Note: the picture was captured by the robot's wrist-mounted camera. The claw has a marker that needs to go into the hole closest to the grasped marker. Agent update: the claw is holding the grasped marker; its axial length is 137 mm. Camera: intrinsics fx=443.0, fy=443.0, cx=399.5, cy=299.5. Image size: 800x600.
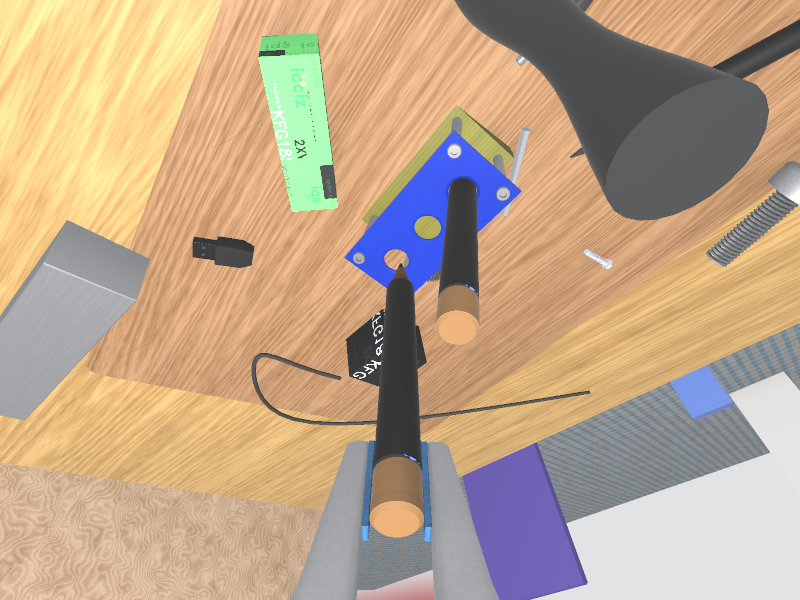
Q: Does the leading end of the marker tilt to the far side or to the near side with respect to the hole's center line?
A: far side

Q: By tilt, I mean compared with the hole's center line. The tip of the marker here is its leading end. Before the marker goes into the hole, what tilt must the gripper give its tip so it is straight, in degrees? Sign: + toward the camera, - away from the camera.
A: +9.1°

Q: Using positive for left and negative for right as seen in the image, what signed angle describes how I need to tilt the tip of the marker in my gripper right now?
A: -5.1°

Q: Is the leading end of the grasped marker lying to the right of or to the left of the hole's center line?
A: right

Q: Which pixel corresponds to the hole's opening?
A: [396, 261]

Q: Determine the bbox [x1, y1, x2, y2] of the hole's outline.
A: [383, 250, 408, 271]

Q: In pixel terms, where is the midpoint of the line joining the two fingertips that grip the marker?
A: [397, 446]

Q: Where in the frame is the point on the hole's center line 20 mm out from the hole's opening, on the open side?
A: [390, 283]

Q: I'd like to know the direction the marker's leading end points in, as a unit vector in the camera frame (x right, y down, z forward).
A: [0.01, -0.48, 0.88]

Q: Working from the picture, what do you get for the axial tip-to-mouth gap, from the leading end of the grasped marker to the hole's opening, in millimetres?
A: 2.4 mm

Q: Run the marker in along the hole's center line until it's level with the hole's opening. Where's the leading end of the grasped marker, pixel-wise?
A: [401, 261]
